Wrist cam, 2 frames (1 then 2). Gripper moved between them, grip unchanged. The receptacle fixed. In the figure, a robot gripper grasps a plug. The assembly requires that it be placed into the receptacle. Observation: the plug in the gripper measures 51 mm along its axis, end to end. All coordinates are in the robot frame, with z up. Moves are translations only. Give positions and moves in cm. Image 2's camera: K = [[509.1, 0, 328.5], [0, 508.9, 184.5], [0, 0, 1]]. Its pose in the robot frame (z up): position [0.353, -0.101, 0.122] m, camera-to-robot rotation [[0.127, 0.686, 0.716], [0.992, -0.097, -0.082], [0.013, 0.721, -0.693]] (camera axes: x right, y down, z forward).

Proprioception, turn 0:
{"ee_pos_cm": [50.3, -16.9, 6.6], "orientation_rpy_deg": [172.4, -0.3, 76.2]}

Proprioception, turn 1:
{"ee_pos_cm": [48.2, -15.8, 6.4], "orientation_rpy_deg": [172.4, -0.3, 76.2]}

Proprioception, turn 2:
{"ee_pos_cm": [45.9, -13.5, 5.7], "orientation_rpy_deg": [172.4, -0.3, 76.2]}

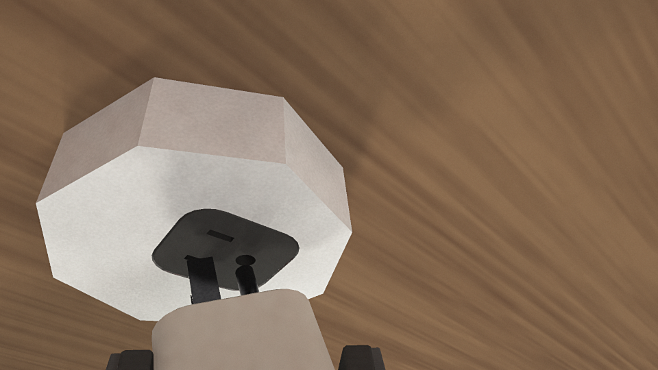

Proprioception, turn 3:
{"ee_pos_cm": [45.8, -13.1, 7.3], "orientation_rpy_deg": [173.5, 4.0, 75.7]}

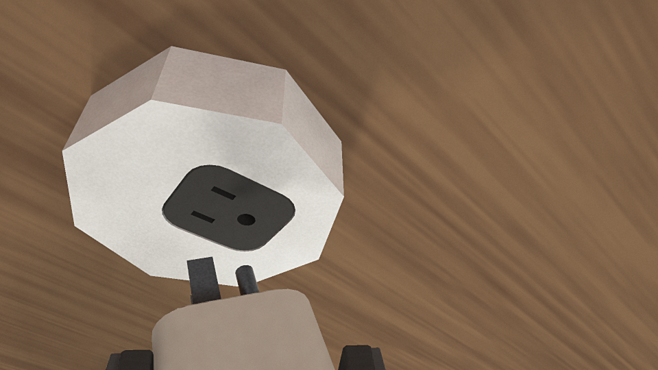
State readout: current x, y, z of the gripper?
[45.8, -13.1, 7.3]
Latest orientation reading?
[173.5, 4.0, 75.7]
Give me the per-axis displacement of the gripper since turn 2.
[-0.1, 0.4, 1.6]
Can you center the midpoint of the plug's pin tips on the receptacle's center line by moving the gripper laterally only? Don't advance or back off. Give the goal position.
[45.9, -13.2, 7.3]
